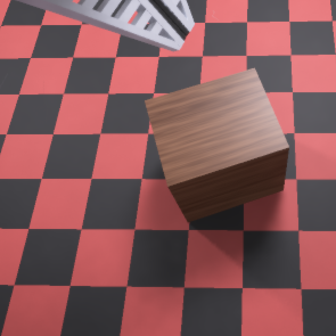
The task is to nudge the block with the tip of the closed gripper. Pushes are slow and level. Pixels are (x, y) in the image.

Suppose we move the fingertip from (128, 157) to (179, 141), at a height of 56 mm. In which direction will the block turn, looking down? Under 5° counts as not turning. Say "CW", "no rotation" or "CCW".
no rotation

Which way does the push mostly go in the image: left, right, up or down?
right
